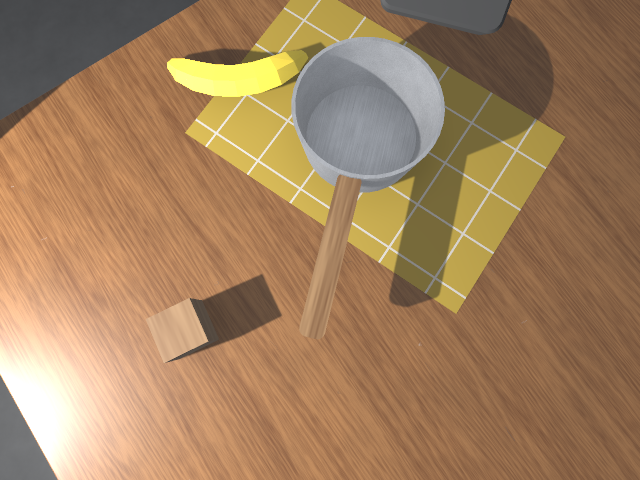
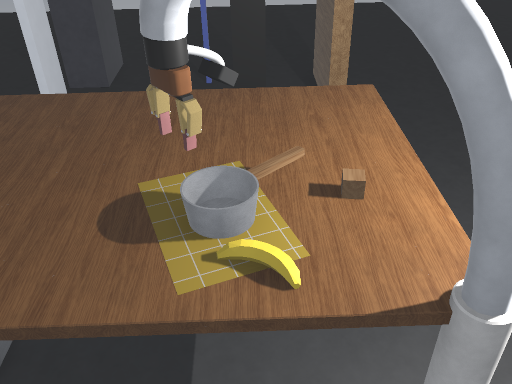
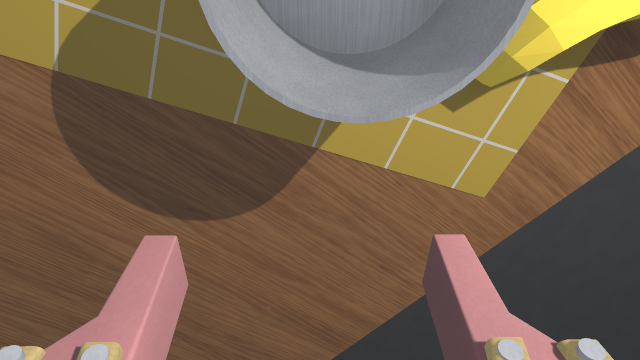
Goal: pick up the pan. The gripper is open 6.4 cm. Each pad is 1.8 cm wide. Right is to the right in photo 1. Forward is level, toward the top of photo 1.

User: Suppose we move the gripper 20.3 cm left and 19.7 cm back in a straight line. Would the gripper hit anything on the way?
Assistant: No
